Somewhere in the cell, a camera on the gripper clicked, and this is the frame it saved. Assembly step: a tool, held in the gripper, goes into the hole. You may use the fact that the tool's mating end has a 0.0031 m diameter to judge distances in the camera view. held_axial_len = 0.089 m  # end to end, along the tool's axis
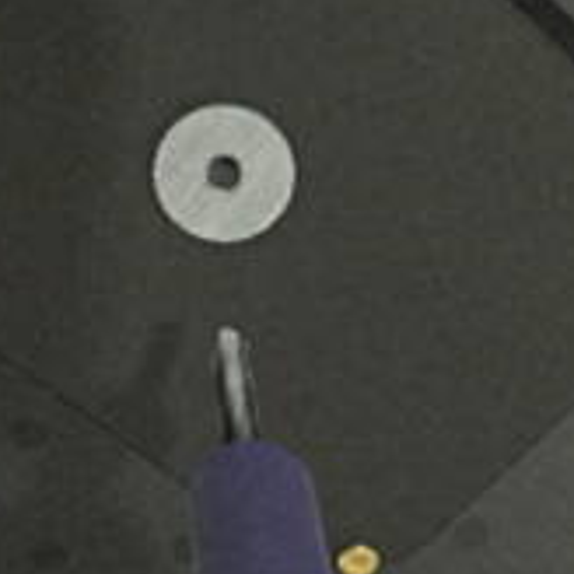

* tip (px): x=225, y=329
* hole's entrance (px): x=224, y=175
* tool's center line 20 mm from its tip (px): x=239, y=420
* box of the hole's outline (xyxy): [205, 157, 242, 193]
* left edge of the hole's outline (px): x=205, y=175
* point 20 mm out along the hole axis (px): x=224, y=264
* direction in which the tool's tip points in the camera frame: [-0.08, -0.54, 0.84]
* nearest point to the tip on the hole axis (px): x=224, y=293
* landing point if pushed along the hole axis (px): x=225, y=208
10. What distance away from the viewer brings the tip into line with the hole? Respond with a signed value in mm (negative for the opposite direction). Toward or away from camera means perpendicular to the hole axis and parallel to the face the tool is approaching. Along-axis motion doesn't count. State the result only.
-3
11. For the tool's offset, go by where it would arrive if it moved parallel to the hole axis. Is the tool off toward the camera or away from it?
away
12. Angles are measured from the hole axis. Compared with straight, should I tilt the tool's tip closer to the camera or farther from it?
Closer to the camera.
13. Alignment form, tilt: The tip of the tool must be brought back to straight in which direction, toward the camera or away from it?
The tip must be brought back 7° toward the camera.
